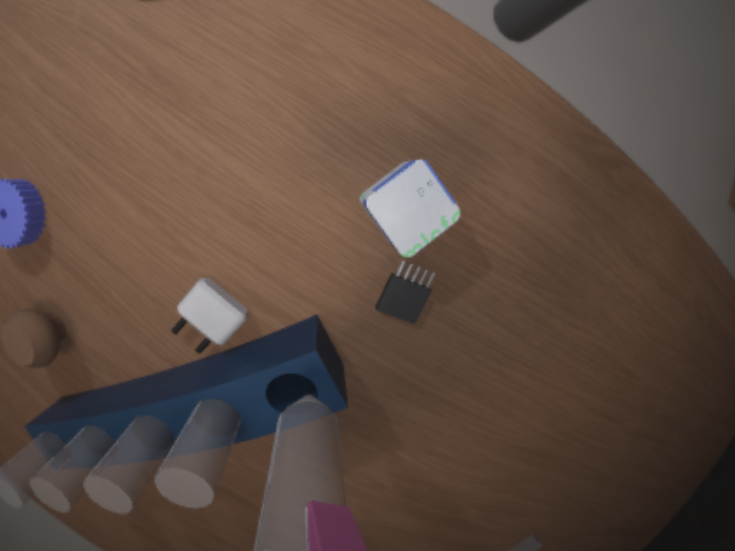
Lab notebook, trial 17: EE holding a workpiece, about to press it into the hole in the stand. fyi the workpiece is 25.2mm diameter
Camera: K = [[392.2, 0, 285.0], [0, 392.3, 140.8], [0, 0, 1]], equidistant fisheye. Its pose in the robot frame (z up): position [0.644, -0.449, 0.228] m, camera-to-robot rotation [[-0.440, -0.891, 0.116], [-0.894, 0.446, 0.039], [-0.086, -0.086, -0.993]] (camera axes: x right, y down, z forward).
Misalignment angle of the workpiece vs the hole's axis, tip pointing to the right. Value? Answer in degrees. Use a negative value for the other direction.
-1

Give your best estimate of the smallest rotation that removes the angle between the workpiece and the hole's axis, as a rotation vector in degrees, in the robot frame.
[-2, -2, 0]

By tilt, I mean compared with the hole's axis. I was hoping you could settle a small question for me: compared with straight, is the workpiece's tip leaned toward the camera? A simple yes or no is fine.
No

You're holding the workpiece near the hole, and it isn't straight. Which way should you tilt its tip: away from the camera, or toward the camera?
toward

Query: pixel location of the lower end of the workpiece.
[308, 400]

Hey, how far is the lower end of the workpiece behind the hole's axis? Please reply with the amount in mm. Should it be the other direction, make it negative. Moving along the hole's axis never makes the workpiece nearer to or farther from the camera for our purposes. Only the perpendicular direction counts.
-5

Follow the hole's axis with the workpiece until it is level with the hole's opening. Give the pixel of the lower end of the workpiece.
[309, 388]

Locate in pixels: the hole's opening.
[291, 394]

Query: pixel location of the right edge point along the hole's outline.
[317, 396]

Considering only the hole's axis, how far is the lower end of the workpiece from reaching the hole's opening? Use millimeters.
12 mm

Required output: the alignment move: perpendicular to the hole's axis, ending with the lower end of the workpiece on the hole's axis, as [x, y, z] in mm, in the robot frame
[-0.1, 9.8, 0.0]

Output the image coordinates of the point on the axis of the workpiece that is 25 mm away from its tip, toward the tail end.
[307, 428]

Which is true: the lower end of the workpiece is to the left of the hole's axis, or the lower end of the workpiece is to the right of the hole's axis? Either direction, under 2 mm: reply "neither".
right

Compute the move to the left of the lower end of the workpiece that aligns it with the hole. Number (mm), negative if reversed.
+8
